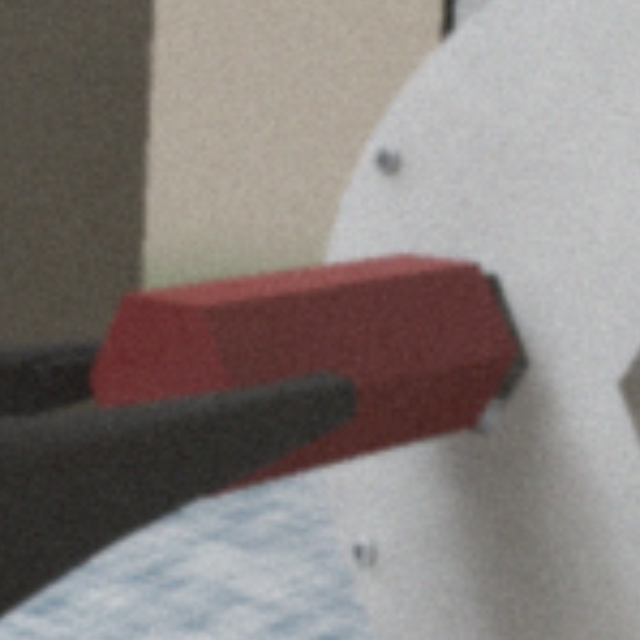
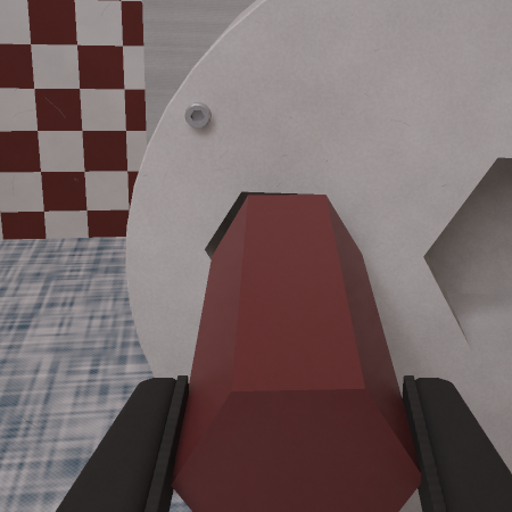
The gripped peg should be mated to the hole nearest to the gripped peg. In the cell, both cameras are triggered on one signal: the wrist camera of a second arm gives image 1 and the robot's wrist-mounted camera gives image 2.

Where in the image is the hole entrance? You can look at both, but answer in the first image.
(454, 347)
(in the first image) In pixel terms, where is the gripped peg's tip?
(439, 338)
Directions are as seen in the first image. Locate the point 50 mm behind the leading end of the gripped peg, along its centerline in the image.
(263, 374)
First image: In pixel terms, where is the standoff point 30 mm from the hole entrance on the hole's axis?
(354, 362)
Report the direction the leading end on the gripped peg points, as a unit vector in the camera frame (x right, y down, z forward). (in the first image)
[0.72, -0.08, 0.69]
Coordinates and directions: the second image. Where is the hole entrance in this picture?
(276, 251)
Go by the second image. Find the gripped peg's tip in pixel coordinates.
(287, 255)
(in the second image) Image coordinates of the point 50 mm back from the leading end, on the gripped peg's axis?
(293, 380)
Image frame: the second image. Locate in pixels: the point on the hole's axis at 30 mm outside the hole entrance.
(273, 308)
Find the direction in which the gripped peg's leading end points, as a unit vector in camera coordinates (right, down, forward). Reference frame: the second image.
[-0.03, -0.33, 0.94]
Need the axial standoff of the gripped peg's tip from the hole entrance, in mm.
8.6 mm
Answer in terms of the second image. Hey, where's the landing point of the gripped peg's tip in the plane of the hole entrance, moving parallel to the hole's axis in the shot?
(287, 241)
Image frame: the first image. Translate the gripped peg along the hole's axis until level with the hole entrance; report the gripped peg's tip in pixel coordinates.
(466, 334)
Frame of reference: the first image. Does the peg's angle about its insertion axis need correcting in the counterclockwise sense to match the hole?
No.
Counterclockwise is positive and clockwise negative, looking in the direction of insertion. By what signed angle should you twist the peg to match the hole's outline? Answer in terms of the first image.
-2°
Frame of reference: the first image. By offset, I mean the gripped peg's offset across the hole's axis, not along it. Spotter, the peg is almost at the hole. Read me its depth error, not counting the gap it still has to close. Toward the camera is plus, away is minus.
+3.5 mm
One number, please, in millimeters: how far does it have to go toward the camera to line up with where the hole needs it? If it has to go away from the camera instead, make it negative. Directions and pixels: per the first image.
-3.5 mm
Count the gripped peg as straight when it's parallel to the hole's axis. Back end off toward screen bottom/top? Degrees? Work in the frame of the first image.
Toward screen bottom, 2°
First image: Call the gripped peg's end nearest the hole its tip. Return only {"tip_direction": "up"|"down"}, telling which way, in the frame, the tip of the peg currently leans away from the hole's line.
{"tip_direction": "up"}
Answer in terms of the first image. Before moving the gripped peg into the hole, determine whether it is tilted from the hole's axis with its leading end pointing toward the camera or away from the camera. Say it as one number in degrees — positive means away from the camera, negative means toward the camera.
1
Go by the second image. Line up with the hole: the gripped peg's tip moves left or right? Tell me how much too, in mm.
Left, 2.7 mm
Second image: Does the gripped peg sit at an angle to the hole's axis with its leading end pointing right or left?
Left
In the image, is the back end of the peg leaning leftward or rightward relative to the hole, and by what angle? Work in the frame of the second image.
Rightward, 2°
